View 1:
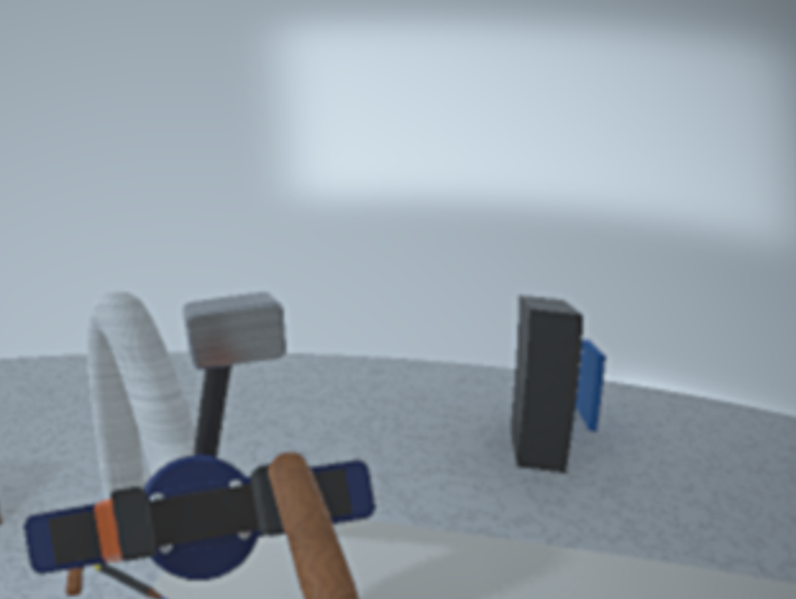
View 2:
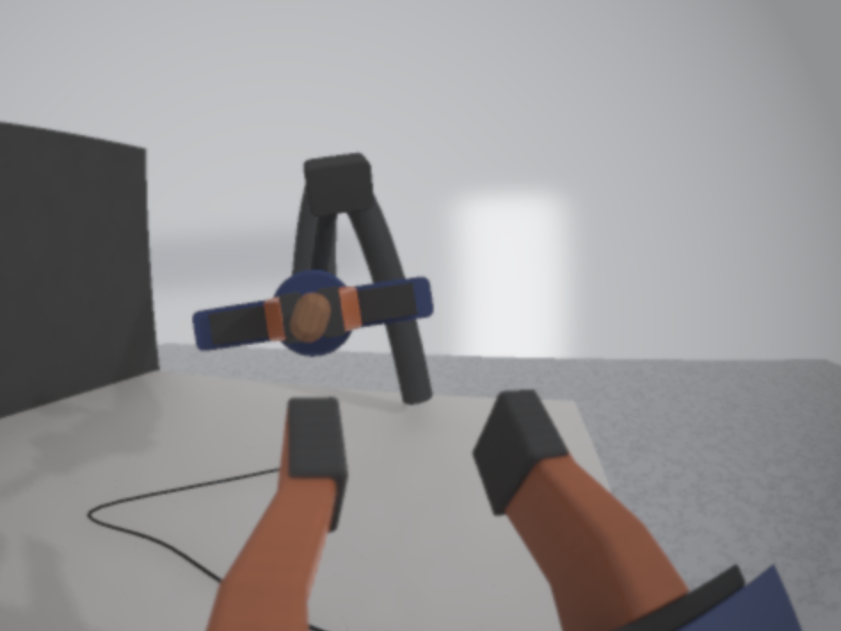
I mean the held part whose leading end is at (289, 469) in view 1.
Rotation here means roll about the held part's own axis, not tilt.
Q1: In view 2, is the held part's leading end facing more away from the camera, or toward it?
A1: toward
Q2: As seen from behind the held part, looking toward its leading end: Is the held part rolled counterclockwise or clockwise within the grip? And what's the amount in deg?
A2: 27 deg counterclockwise
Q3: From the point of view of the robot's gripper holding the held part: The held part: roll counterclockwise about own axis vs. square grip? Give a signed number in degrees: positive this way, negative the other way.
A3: 27
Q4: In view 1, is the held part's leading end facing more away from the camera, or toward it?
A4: away
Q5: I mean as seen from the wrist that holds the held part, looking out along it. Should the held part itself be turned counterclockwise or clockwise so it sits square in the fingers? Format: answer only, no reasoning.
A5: clockwise
